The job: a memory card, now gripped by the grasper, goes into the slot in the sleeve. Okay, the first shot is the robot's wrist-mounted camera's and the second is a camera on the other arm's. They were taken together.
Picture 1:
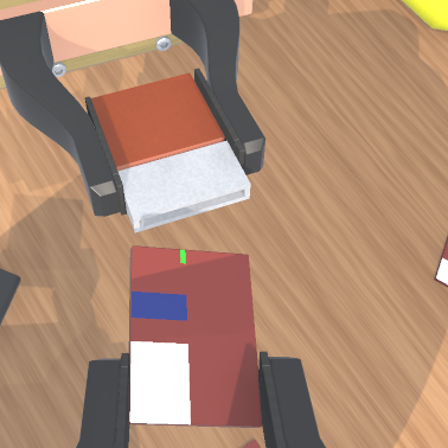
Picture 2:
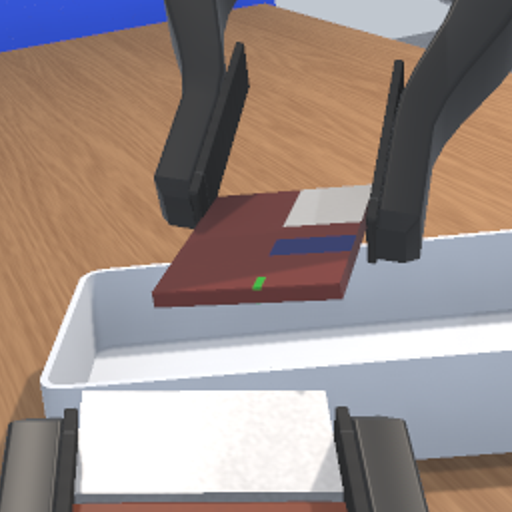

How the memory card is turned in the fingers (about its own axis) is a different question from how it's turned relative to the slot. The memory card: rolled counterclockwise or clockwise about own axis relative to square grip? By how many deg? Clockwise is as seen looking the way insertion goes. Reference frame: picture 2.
Clockwise, 14°
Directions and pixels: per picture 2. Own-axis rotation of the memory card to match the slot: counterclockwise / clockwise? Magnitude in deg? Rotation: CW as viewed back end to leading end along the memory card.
Counterclockwise, 14°
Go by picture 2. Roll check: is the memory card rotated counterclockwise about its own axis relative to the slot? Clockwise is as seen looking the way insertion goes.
No
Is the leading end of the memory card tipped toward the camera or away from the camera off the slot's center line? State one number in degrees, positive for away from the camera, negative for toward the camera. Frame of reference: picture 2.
-14
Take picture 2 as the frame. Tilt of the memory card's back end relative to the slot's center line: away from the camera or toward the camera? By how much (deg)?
Away, 14°
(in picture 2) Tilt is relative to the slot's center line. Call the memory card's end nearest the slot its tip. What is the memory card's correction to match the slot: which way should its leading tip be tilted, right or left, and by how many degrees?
Right, 17 degrees
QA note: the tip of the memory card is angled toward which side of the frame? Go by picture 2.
Left
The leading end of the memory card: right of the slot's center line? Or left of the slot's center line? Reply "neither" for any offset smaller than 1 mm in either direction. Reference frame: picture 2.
Right
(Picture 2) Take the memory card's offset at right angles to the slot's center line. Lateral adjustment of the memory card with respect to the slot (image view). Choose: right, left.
Left
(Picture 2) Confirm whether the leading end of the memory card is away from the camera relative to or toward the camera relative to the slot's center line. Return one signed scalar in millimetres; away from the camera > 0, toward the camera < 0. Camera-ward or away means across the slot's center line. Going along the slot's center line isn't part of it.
-4
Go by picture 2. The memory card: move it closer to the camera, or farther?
Farther
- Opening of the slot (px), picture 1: [192, 208]
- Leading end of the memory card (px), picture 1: [189, 251]
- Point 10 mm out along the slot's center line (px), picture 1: [209, 244]
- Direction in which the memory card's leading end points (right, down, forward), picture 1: [-0.01, -0.84, 0.54]
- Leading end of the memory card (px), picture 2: [244, 296]
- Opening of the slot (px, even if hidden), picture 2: [203, 408]
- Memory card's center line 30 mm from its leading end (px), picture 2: [292, 201]
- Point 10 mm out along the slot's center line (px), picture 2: [200, 345]
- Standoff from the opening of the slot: 13 mm
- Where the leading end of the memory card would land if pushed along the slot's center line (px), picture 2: [252, 376]
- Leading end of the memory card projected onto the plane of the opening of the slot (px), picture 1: [168, 201]
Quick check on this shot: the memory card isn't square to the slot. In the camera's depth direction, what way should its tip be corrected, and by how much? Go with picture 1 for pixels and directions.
Away from the camera, 8°
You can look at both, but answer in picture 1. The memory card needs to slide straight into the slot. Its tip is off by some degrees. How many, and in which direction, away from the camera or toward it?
8 degrees, toward the camera.
